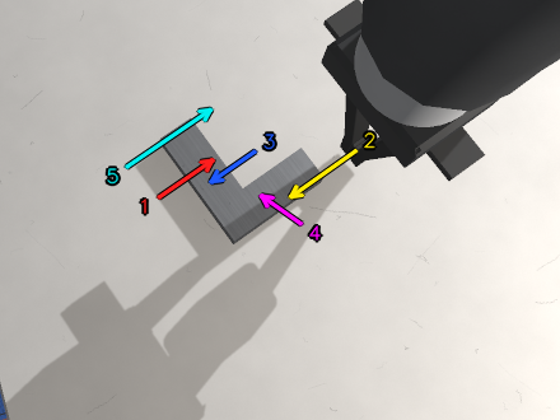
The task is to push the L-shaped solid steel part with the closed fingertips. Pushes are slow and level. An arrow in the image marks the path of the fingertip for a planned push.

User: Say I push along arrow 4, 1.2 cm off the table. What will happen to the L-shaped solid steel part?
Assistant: It slides along with almost no turn.
